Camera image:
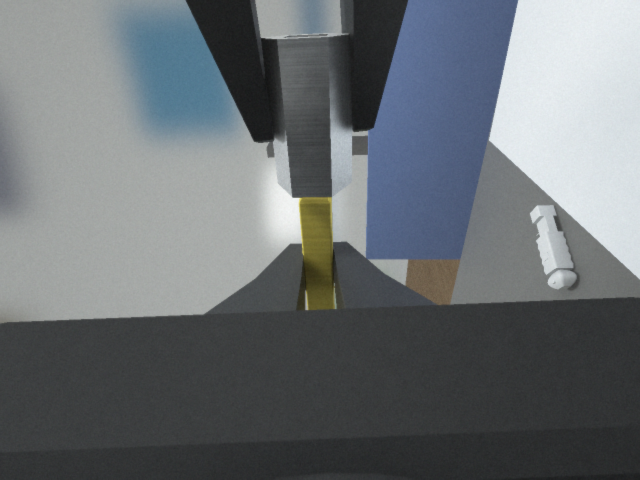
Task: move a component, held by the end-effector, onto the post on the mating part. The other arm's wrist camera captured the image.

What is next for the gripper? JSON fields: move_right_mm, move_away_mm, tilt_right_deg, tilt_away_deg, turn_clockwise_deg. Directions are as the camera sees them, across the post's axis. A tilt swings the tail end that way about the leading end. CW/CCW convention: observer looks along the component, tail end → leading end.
{"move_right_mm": 0.1, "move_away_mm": 0.0, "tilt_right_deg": 0, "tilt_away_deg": 0, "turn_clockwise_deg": 0}
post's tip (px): (315, 193)
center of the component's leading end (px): (314, 183)
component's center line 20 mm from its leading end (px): (310, 113)
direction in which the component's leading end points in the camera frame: [0.04, 0.84, 0.54]
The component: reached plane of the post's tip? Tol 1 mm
no
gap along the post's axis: 0.003 m
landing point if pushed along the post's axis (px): (315, 193)
